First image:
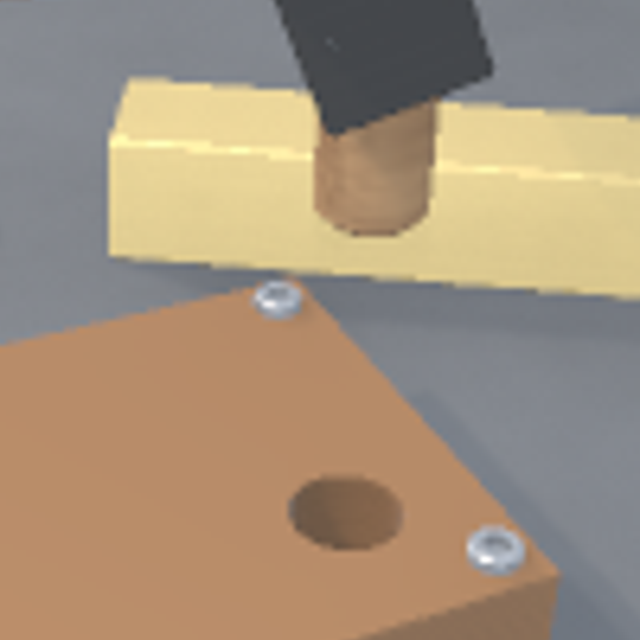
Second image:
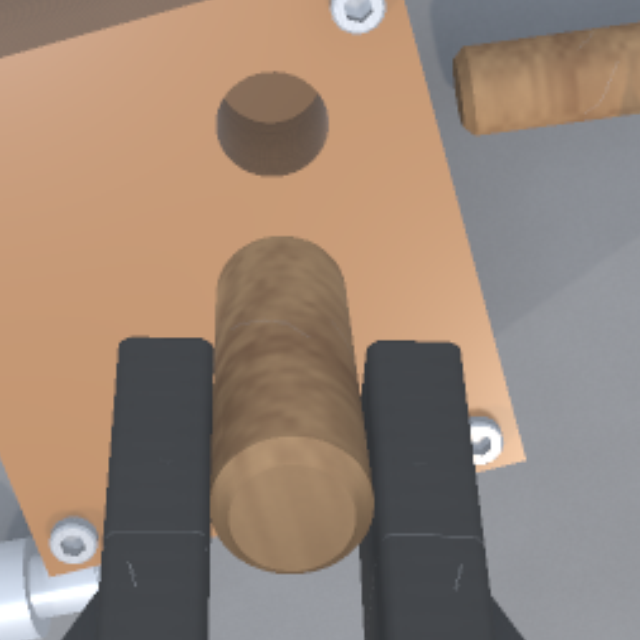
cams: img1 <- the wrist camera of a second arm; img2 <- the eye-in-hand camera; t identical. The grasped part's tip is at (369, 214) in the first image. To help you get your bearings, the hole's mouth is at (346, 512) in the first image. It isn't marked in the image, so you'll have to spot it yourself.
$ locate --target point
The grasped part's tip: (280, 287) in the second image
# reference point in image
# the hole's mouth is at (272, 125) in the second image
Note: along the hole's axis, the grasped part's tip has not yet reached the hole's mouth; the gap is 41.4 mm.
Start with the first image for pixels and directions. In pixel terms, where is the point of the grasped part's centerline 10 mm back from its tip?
(376, 132)
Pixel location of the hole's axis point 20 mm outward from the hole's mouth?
(357, 375)
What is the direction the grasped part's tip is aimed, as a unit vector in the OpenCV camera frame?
[-0.06, 0.85, 0.53]
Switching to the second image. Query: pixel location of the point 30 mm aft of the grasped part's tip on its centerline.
(289, 466)
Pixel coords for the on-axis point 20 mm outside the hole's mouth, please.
(275, 193)
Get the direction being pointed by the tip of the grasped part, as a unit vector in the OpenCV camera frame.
[0.00, -0.36, 0.93]
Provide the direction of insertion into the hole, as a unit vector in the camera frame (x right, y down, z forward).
[0.00, -0.36, 0.93]
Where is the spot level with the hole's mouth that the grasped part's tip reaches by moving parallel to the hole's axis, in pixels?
(272, 126)
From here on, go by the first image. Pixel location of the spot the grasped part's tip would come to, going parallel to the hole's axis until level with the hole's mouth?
(345, 512)
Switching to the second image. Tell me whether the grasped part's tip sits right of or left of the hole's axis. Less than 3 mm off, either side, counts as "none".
none
